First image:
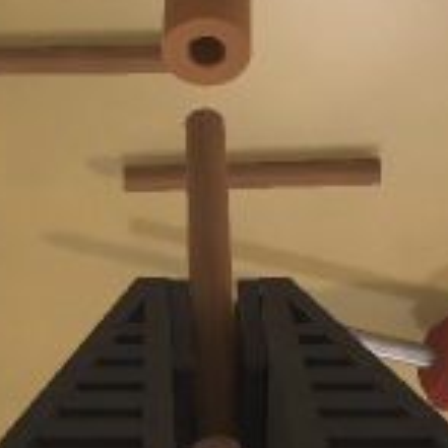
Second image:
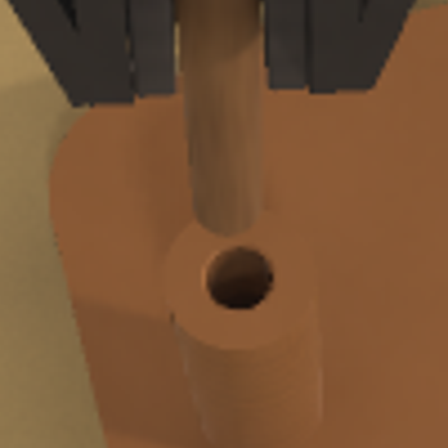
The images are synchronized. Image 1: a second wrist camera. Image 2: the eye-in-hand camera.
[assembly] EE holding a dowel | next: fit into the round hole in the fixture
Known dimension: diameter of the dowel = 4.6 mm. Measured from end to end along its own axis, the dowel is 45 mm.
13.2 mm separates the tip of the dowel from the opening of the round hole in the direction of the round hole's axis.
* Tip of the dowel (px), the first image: (204, 122)
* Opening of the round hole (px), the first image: (206, 53)
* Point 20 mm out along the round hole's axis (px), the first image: (203, 167)
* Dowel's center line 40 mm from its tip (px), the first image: (215, 406)
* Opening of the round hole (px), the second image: (238, 277)
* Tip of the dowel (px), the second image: (227, 203)
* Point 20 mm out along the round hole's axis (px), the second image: (222, 175)
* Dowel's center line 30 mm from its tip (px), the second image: (217, 4)
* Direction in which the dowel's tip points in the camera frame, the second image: [0.06, 0.31, 0.95]
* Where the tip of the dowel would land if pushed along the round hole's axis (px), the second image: (238, 268)
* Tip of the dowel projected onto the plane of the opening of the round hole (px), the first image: (206, 49)
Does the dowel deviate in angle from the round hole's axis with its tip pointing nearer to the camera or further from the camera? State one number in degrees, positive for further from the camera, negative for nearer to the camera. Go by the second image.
1
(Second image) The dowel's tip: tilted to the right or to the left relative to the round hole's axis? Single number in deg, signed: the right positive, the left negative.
-2
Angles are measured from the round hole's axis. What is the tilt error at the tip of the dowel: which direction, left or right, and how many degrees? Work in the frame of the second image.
Left, 2°
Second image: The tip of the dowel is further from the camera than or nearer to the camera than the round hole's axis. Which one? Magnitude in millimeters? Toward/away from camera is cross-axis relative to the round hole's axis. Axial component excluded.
Further, 0.6 mm
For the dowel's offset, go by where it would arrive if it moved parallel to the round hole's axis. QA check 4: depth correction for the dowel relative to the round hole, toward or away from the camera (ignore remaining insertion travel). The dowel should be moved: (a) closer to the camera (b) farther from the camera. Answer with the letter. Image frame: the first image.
b
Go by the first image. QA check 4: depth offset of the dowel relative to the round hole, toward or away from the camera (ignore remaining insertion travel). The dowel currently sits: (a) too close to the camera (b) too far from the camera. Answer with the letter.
a
